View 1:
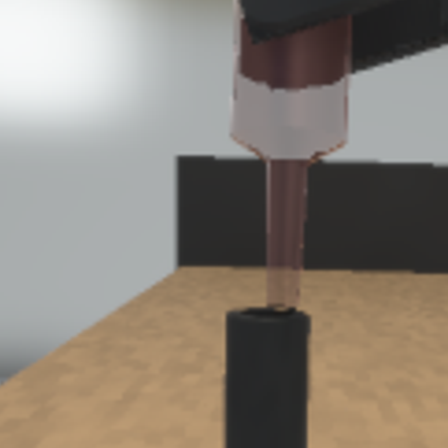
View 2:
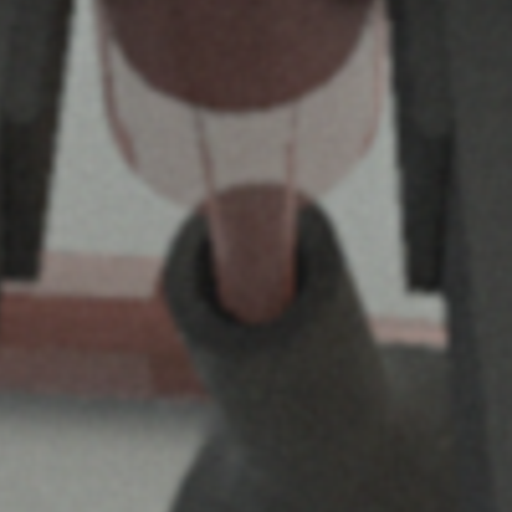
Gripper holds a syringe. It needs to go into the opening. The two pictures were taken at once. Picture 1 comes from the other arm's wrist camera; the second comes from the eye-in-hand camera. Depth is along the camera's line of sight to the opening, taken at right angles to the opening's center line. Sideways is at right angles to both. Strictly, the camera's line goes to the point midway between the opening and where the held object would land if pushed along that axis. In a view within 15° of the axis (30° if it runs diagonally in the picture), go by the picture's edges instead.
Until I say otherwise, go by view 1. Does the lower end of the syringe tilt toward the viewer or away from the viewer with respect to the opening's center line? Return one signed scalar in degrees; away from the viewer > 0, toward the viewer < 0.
-10
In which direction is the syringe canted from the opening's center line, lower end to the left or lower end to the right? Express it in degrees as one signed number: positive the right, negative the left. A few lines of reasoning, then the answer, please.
Lower end at (282, 307)
30 mm back along its center line: (291, 84)
If it were straight, that would be at (287, 76)
The difference has a component of 4.5 px to the right
At about 7.53 px/mm, that's 4.5 / 7.53 = 0.6 mm
Its back end leans asin(0.6 / 30) = 1° that way, so its lower end points to the left
Answer: -1
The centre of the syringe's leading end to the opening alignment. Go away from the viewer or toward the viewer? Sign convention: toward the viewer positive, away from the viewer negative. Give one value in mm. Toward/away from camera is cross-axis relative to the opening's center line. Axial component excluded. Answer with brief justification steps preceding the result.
View 1: lower end at (282, 307), opening at (268, 312)
View 2: lower end at (256, 286), opening at (250, 264)
Let g be the gap along the axis, d the offset away from view 1's camera, and s the offset to the right in view 1
s ≈ 1.9 mm
In view 1 it looks 0.8 mm out along the axis: 0.99 g + 0.13 d = 0.8
In view 2 it looks -0.2 mm across the axis (right is positive): 0.96 d - 0.27 s = -0.2
Solving: g = 0.8 mm, d = 0.3 mm
Answer: 0.3
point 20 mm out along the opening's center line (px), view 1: (270, 162)
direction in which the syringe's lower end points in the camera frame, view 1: [-0.04, 1.00, 0.07]
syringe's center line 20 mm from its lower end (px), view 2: (245, 111)
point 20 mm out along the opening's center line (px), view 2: (178, 93)
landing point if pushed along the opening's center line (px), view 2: (259, 293)
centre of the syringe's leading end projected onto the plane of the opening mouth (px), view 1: (282, 312)
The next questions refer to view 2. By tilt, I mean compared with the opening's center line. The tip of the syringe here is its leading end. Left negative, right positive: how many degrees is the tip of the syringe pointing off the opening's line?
-9°
